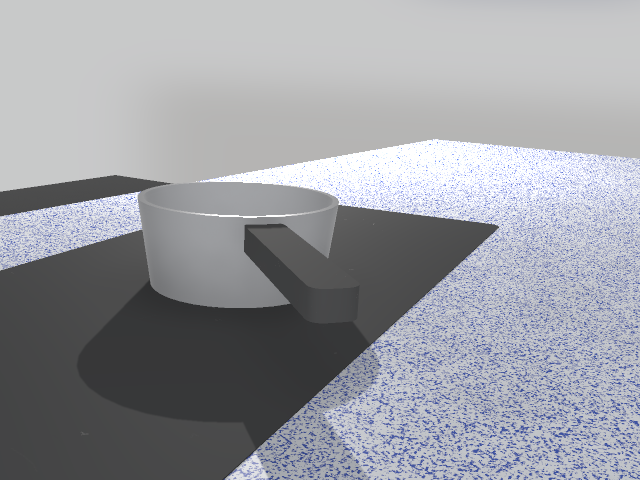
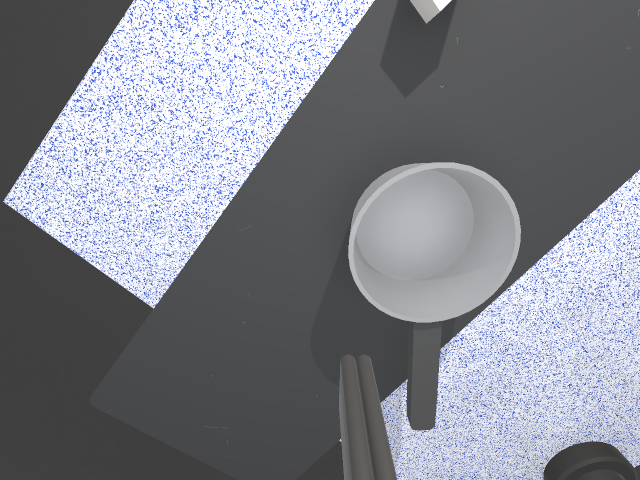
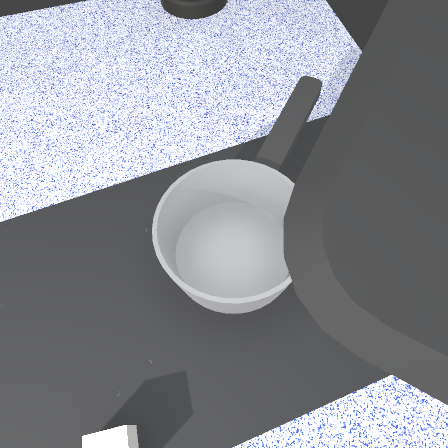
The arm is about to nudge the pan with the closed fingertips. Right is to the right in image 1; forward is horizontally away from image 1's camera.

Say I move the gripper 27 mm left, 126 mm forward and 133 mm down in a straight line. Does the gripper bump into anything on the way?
No
